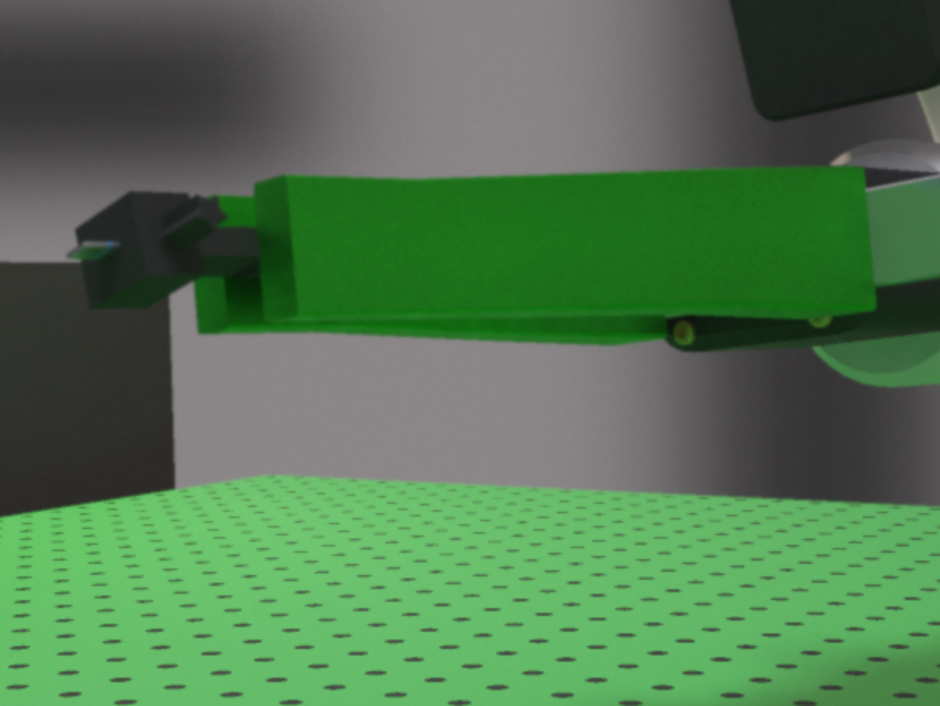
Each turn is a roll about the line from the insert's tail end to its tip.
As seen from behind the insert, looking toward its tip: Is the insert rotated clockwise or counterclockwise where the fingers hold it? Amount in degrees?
clockwise, 11°
